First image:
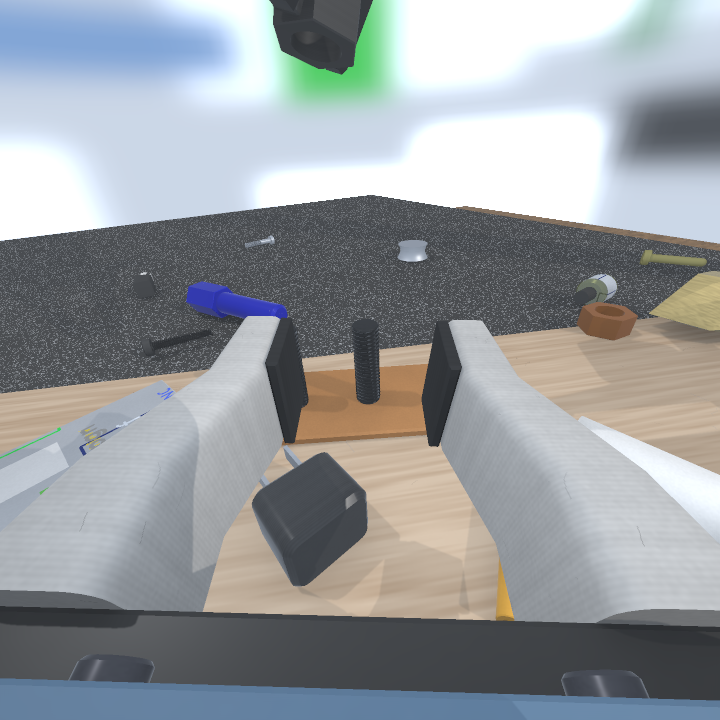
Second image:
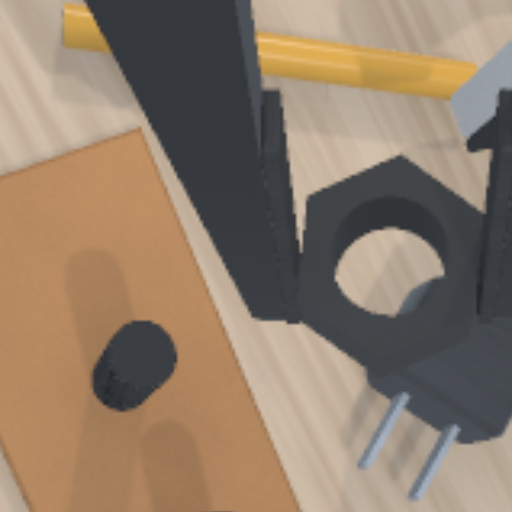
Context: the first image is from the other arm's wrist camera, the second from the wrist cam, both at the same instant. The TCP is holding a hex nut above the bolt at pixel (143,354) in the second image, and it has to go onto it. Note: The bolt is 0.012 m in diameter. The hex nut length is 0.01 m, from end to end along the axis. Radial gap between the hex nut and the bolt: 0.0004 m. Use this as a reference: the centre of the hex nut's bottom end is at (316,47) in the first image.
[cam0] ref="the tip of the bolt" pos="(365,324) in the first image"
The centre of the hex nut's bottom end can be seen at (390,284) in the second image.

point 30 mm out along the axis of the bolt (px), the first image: (361,253)
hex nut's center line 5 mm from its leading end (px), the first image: (318,22)
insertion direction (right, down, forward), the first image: [0.05, 0.84, 0.54]
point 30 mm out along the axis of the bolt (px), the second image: (166,327)
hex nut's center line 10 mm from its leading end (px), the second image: (390,256)
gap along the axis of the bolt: 85.4 mm
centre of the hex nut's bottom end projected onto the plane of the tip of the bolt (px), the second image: (249,373)
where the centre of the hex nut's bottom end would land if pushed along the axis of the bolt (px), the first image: (342,344)
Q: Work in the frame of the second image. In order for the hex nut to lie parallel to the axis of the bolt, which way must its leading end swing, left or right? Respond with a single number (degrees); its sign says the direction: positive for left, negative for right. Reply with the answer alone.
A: +16.8
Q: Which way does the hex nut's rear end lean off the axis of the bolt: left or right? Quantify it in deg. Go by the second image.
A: left, 16.8°
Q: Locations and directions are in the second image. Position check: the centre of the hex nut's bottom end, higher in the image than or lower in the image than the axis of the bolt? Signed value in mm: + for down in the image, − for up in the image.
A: +2.6
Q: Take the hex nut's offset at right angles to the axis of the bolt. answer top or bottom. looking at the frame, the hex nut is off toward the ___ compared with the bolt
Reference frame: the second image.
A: bottom
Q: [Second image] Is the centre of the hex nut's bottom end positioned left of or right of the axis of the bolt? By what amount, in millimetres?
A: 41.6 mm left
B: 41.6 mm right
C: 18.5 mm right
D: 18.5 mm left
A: C
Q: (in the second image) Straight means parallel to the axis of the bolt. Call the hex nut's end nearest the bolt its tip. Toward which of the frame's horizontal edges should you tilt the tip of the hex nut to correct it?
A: Toward the top edge
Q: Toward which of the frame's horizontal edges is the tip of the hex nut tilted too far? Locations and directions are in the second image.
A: Toward the bottom edge
